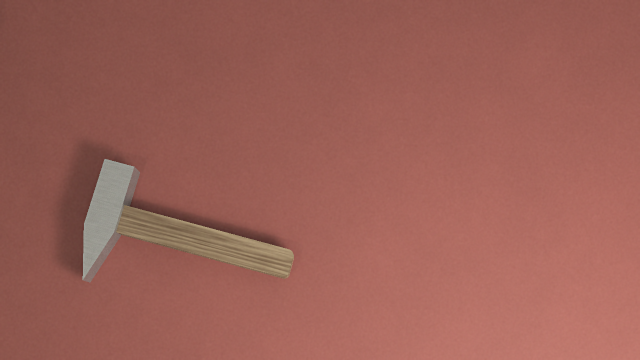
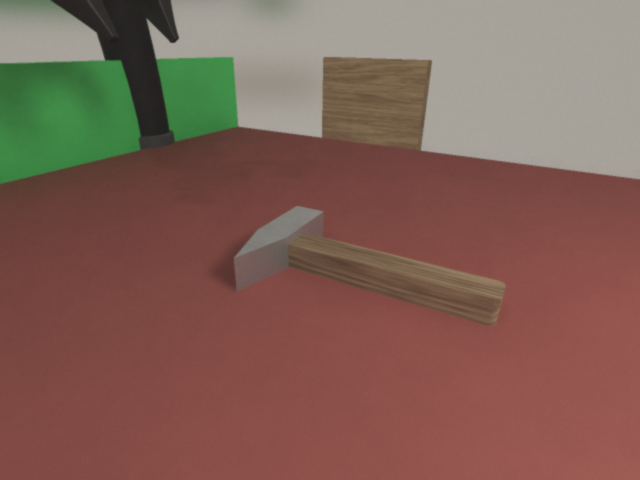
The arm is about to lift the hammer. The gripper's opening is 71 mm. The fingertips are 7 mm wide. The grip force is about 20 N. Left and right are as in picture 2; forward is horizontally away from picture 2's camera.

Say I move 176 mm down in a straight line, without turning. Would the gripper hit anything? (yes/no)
yes
